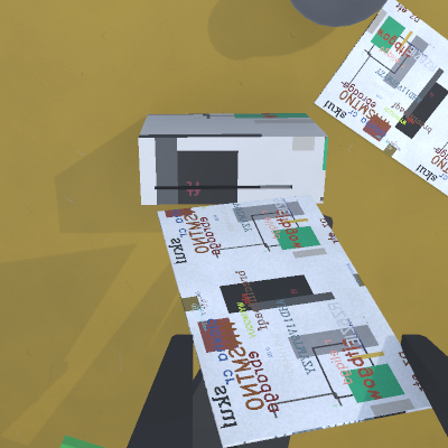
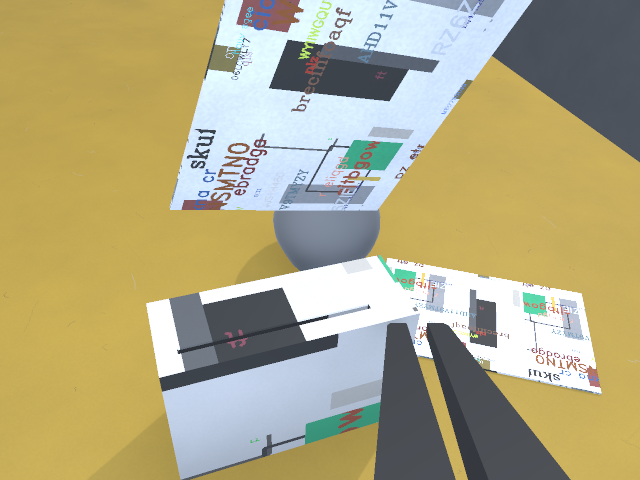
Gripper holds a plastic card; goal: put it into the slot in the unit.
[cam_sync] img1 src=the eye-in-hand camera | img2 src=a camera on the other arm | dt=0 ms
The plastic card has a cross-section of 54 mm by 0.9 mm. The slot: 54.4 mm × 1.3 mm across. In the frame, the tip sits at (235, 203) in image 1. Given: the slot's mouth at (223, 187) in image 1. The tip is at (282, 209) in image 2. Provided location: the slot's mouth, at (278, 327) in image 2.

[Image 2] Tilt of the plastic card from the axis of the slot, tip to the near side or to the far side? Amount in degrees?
far side, 15.7 degrees
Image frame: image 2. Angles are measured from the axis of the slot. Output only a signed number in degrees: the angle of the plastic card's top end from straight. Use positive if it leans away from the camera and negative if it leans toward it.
-15.7
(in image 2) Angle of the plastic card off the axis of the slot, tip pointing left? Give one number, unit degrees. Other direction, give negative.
+17.9
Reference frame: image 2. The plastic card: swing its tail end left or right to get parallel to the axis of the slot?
left
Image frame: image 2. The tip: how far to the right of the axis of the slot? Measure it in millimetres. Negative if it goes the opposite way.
+0.8
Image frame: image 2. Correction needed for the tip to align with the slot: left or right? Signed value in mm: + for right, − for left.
-0.8
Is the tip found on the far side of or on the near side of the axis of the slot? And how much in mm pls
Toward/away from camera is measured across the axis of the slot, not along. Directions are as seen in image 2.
far side, 5.8 mm
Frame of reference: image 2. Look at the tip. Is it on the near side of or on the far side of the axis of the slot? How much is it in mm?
far side, 5.8 mm
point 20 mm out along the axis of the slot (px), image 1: (225, 203)
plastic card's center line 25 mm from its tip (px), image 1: (257, 252)
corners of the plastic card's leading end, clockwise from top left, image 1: (161, 210), (306, 194), (306, 196), (161, 212)
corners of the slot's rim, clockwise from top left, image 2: (182, 348), (364, 305), (366, 308), (183, 352)
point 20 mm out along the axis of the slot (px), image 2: (278, 273)
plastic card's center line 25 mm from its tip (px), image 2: (319, 138)
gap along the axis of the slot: 35.7 mm
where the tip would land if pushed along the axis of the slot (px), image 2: (281, 312)
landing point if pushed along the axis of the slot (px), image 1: (229, 174)
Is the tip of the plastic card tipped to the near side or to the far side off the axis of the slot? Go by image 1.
near side
